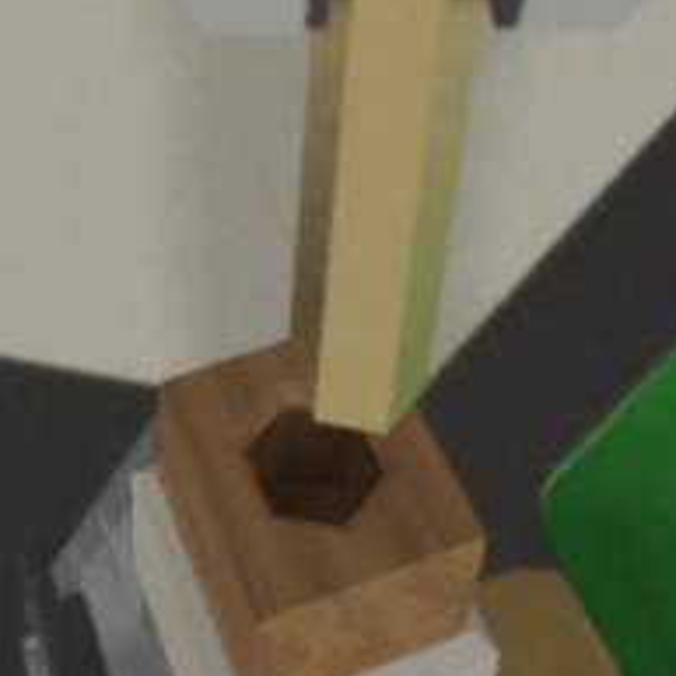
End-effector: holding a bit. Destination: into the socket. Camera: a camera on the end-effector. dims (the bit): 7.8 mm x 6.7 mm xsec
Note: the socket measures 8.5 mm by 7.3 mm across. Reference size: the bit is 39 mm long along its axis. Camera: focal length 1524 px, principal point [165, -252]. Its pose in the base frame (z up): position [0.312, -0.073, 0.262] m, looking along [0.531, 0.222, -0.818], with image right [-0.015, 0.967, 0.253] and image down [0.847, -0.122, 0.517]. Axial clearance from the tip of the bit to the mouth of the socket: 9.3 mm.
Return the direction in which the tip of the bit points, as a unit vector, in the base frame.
[1.00, 0.01, 0.01]
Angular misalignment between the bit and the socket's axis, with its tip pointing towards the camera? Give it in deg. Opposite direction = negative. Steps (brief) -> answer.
If it were straight, the bit would be seen about 34° from end-on
It's seen about 36° from end-on
Its tail end leans 36 - 34 = 2° farther from the camera, so its tip points closer to the camera
So: 2
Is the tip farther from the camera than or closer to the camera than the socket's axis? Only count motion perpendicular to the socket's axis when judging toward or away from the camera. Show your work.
Tip at [355, 378], socket at [315, 454]
Gap along the axis ≈ 9.3 mm
Pushed straight in, it lands at [345, 474]
Its miss has a component of 14.1 px closer to the camera
Scale that way ≈ 15.74 px/mm
Offset = 14.1 / 15.74 = 0.9 mm
So: Closer
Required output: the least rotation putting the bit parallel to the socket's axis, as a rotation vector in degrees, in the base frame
[0, 2, 1]
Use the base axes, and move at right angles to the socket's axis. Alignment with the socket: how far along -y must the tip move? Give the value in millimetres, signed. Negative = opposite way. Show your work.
Move right ≈ -1.9 mm, along [-0.01, 0.91, 0.42]
Move farther from the camera ≈ 0.9 mm, along [-0.03, 0.42, -0.91]
y: -1.9 × 0.91 + 0.9 × 0.42 = -1.4 mm
So: 1.4
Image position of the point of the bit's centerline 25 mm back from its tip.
[393, 42]
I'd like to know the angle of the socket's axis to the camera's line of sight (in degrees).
32°
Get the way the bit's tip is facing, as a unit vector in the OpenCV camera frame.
[-0.01, 0.85, 0.53]
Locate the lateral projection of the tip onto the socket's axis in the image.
[323, 359]
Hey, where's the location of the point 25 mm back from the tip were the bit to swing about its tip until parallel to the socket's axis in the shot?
[390, 55]
